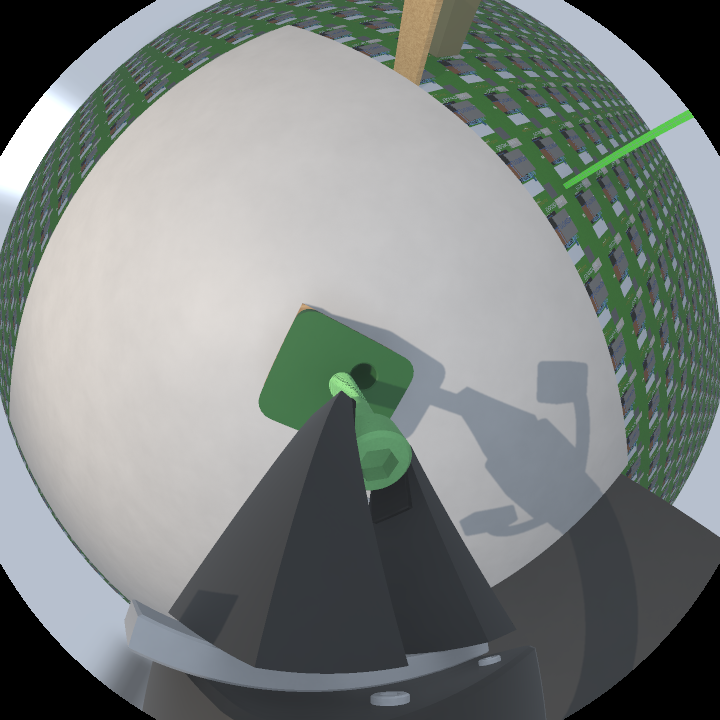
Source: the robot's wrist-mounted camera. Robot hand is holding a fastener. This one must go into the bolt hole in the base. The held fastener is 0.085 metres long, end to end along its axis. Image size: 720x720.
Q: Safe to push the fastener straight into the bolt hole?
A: No. Shift the fastener 14.9 mm right and 2.6 mm toward the top of the picture. Then guide it straight in.
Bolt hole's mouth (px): (363, 377)
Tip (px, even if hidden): (341, 383)
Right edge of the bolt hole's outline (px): (377, 376)
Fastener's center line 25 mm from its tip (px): (347, 398)
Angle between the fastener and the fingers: 19°
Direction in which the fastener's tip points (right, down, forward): [-0.20, -0.23, 0.95]
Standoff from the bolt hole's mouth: 2.6 mm
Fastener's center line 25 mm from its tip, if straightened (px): (348, 398)
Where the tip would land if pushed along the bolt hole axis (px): (340, 382)
